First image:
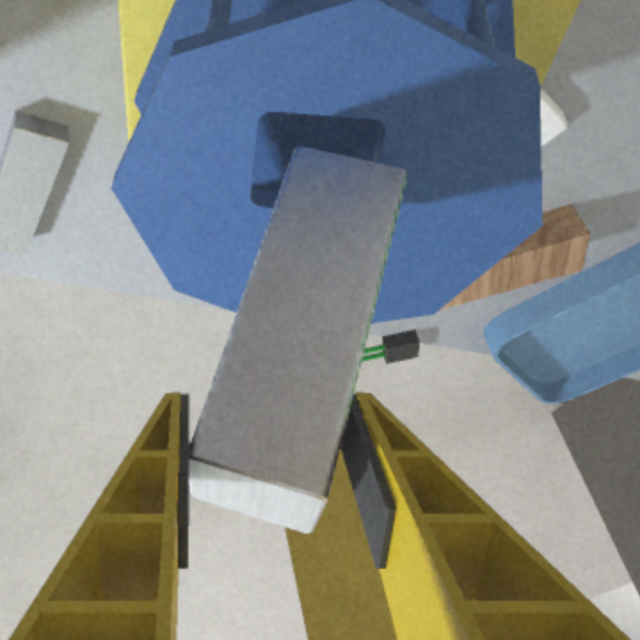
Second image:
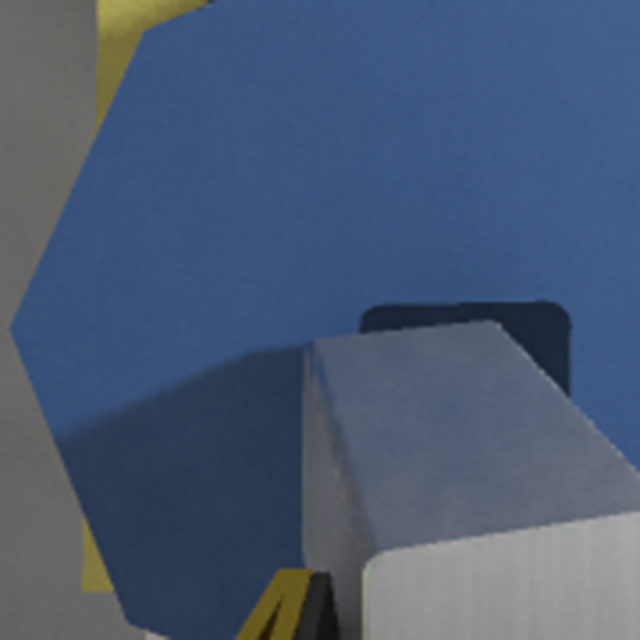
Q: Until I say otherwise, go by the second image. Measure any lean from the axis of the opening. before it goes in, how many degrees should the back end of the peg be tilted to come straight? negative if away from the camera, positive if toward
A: -10°
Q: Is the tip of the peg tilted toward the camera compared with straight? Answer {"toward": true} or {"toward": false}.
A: {"toward": false}
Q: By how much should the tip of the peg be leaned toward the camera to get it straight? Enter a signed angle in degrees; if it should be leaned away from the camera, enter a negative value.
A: 10°
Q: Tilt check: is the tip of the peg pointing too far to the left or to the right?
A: left
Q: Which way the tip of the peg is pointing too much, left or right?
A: It points too much to the left.
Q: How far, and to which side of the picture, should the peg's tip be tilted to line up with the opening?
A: 11° to the right
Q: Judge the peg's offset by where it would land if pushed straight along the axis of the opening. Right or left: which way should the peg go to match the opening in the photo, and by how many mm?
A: Right, 7.0 mm
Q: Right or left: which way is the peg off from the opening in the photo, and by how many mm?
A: Left, 7.0 mm
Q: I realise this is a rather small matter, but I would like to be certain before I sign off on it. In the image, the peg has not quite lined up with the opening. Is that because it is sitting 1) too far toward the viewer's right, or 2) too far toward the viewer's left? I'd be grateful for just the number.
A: 2
